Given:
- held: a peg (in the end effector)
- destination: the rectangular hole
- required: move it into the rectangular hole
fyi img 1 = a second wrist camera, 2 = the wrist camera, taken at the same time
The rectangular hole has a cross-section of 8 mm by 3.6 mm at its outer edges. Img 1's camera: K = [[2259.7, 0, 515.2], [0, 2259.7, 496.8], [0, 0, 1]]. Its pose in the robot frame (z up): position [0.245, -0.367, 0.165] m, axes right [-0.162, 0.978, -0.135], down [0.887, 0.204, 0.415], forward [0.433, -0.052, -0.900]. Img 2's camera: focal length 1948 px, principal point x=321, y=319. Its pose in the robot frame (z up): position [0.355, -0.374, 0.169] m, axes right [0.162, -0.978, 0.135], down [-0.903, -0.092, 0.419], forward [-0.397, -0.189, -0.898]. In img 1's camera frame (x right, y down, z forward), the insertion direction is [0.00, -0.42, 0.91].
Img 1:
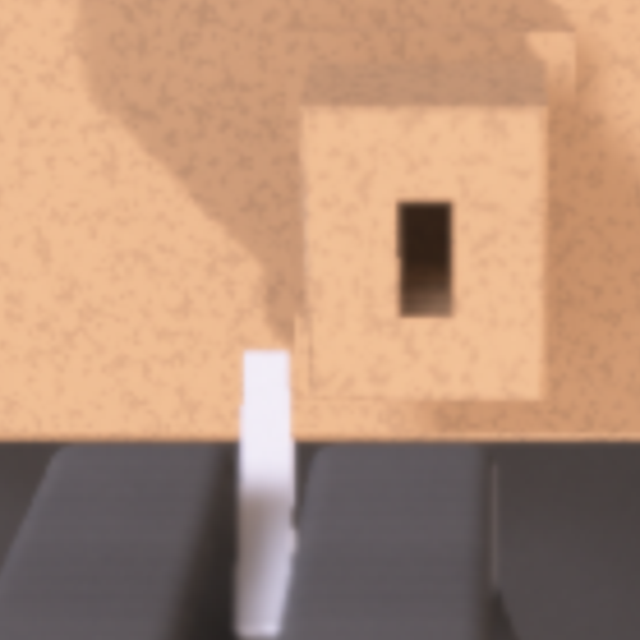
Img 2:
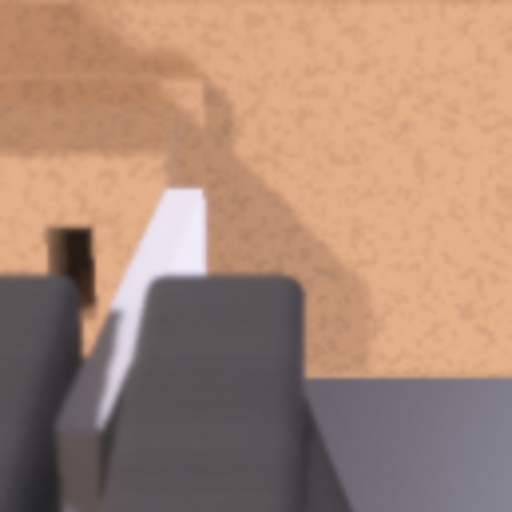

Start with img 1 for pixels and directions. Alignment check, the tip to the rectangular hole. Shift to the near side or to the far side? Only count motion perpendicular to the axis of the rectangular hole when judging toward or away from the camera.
near side
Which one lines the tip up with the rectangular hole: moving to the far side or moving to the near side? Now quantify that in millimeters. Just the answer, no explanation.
8.6 mm to the near side
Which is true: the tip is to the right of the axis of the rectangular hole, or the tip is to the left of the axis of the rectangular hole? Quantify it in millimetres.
8.0 mm left
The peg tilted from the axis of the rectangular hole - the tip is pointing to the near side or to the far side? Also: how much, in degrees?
1 degree to the far side
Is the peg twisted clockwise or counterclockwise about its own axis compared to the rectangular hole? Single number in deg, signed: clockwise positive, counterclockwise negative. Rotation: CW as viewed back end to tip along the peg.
0
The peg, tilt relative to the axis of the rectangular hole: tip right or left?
left
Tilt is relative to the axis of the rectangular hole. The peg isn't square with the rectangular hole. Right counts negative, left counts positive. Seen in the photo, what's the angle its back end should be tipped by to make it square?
5°
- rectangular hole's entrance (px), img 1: x=425, y=259
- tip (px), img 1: x=268, y=403
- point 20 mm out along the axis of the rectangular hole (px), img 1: x=412, y=373
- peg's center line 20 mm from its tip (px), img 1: x=268, y=541
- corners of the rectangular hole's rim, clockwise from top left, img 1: x=395, y=199, x=452, y=199, x=453, y=317, x=398, y=317
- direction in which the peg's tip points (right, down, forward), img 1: [-0.10, -0.42, 0.90]
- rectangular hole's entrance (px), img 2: x=71, y=273
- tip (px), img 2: x=186, y=233
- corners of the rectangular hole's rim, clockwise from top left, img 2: x=45, y=226, x=92, y=226, x=97, y=320, x=51, y=320
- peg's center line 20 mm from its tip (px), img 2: x=136, y=352
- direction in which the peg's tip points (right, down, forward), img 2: [0.10, -0.42, 0.90]
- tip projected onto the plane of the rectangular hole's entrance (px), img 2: x=193, y=193
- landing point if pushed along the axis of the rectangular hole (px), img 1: x=280, y=356
